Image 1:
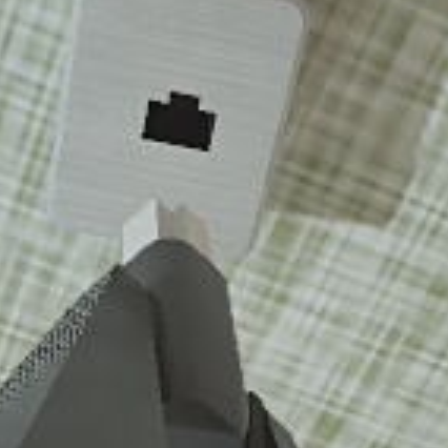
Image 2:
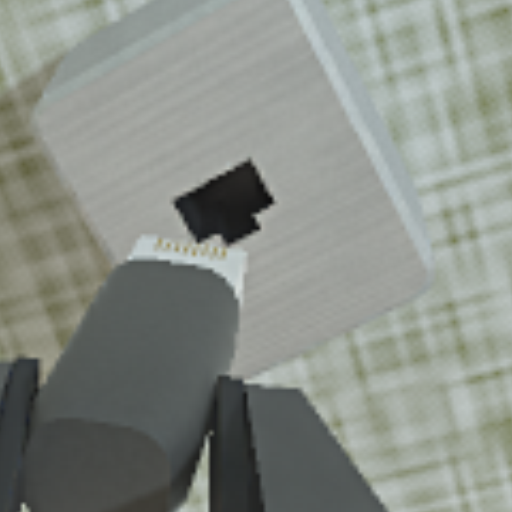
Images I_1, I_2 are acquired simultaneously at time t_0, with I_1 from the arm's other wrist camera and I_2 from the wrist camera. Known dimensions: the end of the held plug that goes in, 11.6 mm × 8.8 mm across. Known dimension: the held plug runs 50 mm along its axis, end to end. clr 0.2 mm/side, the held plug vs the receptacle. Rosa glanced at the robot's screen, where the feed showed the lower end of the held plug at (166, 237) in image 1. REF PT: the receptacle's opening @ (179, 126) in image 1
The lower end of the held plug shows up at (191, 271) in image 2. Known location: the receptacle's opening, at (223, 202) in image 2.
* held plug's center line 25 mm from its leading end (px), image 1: (174, 325)
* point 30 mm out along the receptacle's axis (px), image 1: (177, 186)
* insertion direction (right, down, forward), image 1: [-0.01, -0.52, 0.85]
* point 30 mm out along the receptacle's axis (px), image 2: (212, 283)
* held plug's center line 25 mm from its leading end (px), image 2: (151, 360)
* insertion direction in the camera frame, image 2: [0.09, -0.47, 0.88]
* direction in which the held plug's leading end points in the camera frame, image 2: [0.18, -0.45, 0.87]
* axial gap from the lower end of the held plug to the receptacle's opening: 0.0382 m
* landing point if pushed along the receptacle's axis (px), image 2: (209, 168)
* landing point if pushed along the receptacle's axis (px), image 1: (170, 152)
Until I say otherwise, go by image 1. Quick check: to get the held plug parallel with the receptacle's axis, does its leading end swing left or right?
right
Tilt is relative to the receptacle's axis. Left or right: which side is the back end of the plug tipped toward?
Right
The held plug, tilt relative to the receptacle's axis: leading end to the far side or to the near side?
near side
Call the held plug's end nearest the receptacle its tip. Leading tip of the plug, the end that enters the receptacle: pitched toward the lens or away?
Toward the lens
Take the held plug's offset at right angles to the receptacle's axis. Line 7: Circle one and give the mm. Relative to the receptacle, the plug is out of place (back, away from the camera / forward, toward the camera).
Back, away from the camera, 4.8 mm
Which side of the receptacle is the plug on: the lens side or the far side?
the far side
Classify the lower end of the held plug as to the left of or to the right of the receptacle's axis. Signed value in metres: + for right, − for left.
-0.0013
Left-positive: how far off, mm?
1.3 mm
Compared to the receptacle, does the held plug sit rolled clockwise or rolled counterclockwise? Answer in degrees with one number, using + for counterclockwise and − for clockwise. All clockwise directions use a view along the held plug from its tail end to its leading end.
-35
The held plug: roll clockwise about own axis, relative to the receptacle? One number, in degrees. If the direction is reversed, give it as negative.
35
